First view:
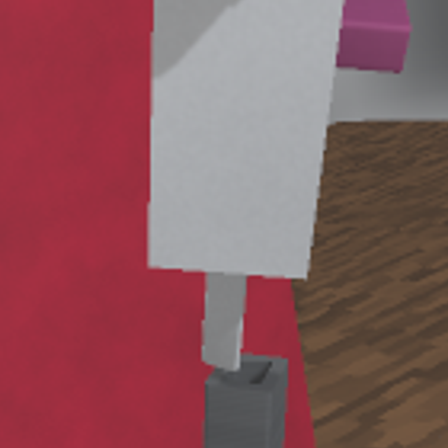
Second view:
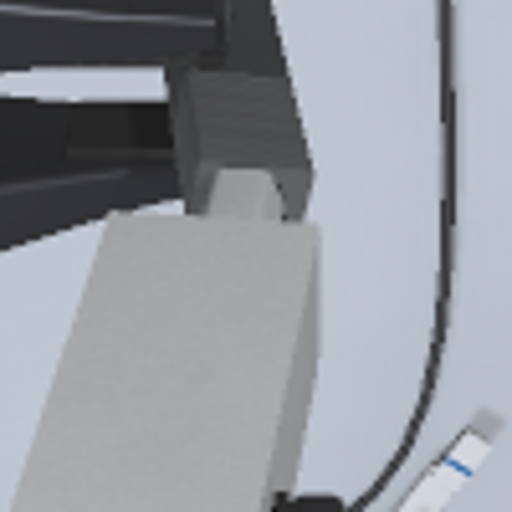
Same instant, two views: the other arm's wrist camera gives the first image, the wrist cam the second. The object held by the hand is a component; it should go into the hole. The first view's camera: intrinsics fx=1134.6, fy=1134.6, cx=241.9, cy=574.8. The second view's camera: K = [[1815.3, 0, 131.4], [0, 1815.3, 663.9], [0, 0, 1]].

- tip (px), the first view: (220, 351)
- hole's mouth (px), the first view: (248, 371)
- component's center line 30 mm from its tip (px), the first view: (239, 102)
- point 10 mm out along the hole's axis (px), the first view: (251, 289)
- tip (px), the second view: (244, 187)
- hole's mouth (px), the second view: (250, 201)
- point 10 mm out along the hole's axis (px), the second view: (261, 258)
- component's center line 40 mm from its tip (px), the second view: (171, 466)
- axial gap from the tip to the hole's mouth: 2.6 mm
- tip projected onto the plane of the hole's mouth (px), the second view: (241, 173)
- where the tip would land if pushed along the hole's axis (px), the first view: (220, 372)

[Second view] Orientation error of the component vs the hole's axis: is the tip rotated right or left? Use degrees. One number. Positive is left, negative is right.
-15

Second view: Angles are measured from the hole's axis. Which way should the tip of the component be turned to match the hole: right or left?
Left

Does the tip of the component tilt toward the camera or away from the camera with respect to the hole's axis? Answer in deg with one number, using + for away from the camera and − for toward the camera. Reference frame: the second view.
0

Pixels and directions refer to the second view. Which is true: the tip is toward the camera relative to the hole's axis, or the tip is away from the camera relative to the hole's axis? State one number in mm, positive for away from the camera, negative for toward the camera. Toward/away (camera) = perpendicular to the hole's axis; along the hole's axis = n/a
-3.4

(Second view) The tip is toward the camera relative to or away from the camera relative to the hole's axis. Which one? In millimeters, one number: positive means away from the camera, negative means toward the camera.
-3.4

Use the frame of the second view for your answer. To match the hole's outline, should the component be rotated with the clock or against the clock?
with

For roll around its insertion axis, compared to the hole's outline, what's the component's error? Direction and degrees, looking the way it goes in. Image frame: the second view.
Counterclockwise 12°

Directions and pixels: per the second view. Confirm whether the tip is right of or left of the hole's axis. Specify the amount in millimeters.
left, 0.3 mm
